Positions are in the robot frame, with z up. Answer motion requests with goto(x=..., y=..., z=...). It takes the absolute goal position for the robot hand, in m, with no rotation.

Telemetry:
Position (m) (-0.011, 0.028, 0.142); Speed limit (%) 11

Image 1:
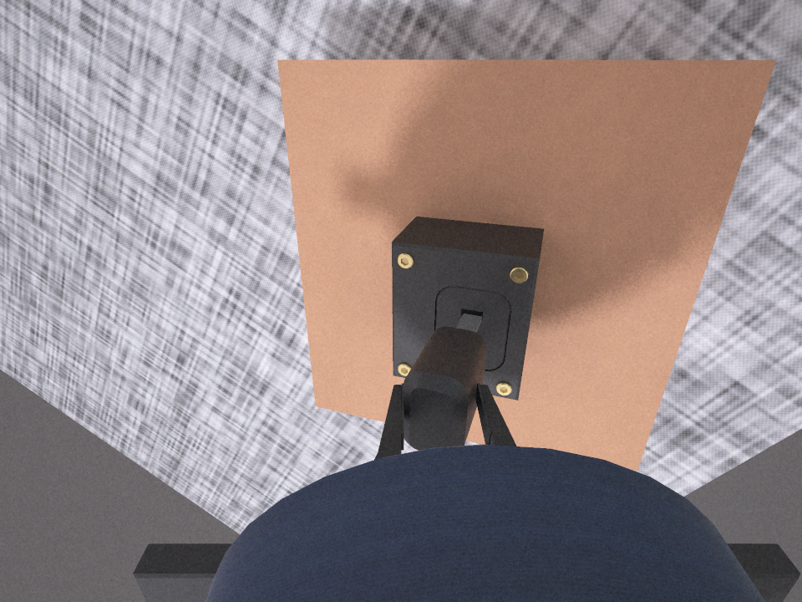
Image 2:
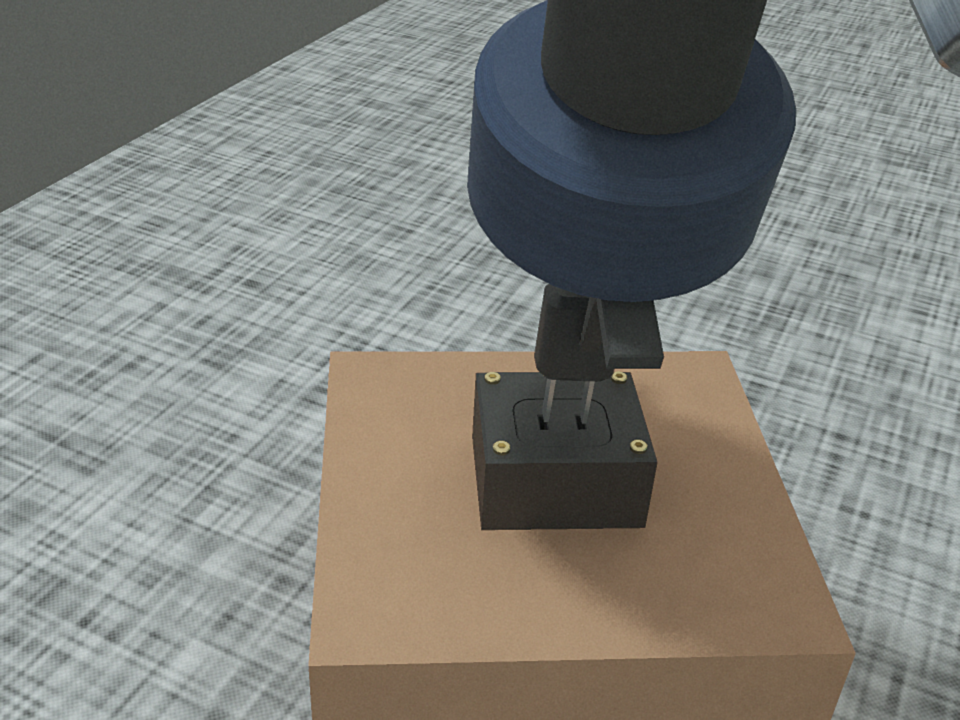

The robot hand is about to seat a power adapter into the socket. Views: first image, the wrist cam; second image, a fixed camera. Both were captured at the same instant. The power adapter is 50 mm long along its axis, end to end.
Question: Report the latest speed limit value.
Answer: 11%

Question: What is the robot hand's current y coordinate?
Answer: 0.028 m

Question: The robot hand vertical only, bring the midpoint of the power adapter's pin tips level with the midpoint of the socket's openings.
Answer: goto(x=-0.011, y=0.028, z=0.140)
